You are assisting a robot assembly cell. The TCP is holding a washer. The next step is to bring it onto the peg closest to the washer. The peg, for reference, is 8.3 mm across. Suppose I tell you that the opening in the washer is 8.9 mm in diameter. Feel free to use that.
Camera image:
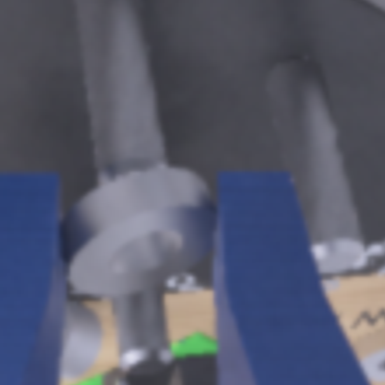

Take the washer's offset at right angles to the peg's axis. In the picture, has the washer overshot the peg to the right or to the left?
It has overshot to the left.
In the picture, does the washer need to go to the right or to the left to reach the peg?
It needs to go to the right.
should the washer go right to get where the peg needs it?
yes
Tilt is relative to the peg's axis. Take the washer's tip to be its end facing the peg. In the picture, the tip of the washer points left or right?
left
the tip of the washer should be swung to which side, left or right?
right
